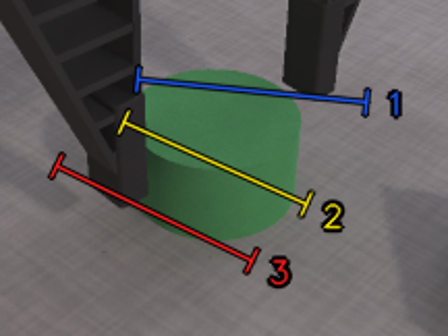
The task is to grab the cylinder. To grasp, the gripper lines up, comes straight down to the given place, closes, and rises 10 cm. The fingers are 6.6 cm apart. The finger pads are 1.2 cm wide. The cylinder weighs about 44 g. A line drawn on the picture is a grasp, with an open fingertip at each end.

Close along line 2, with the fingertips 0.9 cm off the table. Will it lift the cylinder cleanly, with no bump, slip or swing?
Yes.
